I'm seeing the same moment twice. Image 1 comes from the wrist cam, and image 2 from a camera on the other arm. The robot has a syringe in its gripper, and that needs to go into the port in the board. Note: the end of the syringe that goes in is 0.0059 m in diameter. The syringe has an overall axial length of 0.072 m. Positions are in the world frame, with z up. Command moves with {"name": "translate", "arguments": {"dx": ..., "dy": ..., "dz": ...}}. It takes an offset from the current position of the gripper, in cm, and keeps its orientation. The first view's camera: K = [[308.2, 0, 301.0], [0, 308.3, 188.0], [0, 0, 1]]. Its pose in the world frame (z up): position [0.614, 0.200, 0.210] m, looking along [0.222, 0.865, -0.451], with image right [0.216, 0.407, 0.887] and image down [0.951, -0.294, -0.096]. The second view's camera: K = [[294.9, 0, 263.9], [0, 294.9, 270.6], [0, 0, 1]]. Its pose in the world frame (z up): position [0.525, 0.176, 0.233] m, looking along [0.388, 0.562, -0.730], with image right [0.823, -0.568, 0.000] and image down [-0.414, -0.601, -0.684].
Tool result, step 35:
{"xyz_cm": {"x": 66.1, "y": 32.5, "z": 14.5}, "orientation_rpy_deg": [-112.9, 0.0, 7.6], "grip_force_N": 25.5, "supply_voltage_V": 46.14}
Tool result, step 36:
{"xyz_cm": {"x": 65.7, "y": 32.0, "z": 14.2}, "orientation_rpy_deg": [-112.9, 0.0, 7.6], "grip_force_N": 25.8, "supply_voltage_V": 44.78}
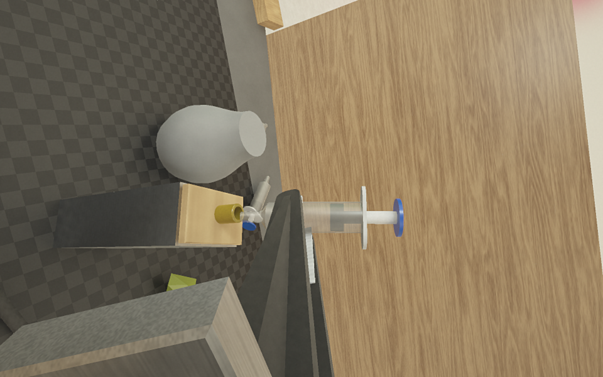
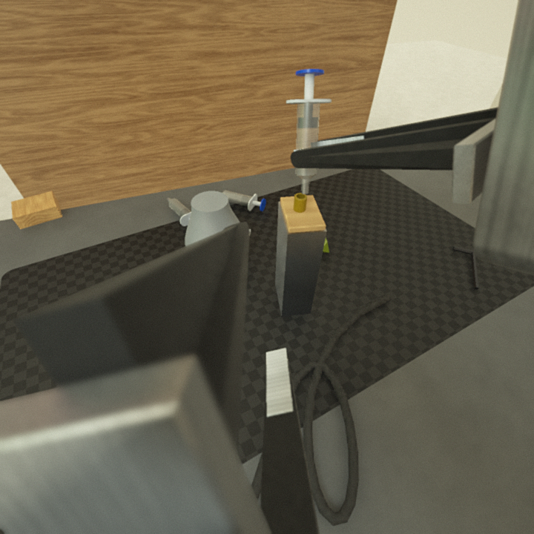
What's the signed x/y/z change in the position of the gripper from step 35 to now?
{"x": -0.4, "y": -0.5, "z": -0.3}
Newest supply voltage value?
44.78 V
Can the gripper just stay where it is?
{"name": "translate", "arguments": {"dx": 0.0, "dy": 0.0, "dz": 0.0}}
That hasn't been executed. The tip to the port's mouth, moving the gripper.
{"name": "translate", "arguments": {"dx": -0.1, "dy": 0.3, "dz": -0.4}}
